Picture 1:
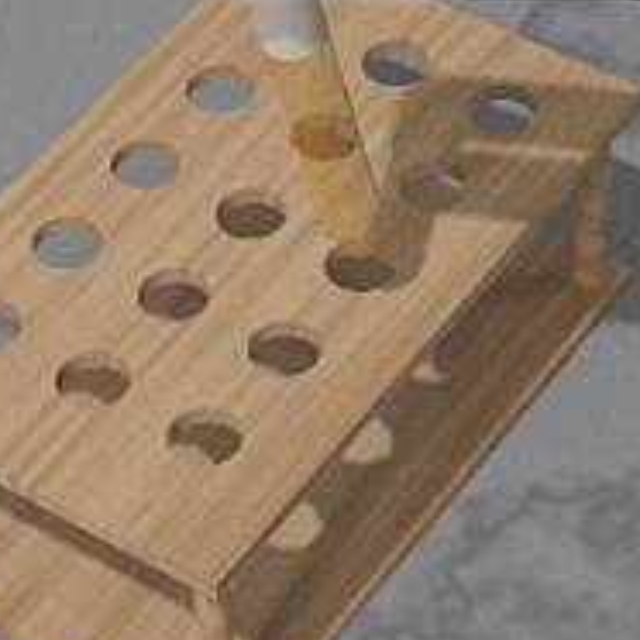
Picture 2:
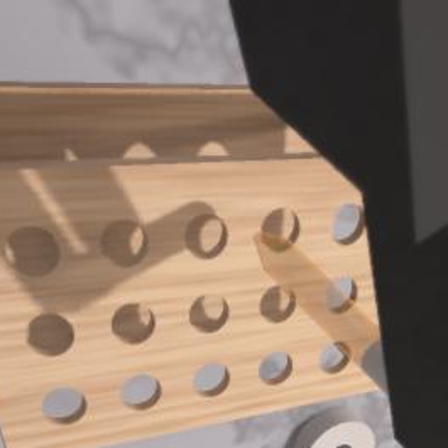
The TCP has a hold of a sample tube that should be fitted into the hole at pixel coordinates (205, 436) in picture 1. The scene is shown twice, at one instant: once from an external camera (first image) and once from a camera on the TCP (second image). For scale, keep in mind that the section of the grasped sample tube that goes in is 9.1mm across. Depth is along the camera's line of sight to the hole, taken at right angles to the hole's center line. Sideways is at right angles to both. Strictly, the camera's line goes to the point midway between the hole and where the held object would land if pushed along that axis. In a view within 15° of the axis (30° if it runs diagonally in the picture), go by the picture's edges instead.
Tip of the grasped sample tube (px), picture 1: (362,251)
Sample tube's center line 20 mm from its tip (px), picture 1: (333,159)
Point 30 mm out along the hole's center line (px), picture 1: (191,291)
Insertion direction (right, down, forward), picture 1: [0.01, 0.67, 0.75]
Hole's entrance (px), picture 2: (347,224)
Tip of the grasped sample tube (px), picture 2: (257,236)
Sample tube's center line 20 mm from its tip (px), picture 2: (309,287)
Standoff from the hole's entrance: 12.3 mm
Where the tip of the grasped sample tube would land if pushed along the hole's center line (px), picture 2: (234,211)
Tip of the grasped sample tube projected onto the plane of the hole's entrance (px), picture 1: (364,310)
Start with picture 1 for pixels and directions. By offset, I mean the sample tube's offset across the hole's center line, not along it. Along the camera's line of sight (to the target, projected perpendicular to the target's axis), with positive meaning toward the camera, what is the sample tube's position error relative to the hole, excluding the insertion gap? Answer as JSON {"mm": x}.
{"mm": -22.3}
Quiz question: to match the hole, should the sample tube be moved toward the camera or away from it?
Toward it
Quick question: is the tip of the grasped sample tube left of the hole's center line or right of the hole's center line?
Right
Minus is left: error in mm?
23.9 mm
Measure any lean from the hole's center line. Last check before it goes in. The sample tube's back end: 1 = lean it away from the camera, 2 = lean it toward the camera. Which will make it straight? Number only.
1
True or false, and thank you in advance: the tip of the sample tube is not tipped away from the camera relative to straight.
False
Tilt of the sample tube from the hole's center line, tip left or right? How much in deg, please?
10° right
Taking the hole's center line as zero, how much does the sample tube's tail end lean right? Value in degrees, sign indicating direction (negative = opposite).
-10
